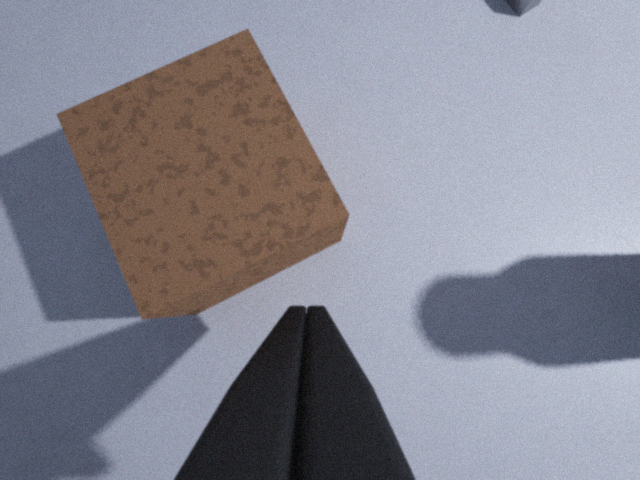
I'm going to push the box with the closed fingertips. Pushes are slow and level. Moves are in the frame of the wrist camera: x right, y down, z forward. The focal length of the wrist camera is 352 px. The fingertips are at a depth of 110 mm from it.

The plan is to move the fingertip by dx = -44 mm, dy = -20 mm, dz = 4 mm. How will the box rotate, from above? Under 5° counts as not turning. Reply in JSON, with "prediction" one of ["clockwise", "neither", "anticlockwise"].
{"prediction": "clockwise"}
